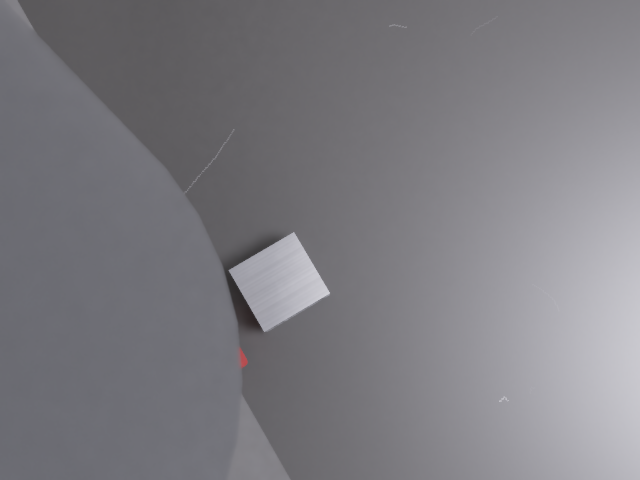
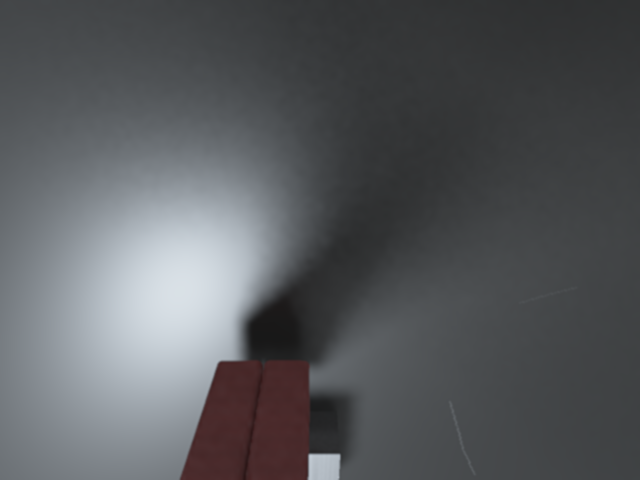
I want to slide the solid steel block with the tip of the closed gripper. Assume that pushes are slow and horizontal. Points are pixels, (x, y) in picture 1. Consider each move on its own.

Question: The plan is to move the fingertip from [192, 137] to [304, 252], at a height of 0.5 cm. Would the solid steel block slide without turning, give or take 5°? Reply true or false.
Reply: false

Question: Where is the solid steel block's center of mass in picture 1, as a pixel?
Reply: [280, 282]

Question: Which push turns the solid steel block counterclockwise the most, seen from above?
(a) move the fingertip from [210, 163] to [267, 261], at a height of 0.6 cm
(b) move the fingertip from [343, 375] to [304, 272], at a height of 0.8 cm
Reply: (b)
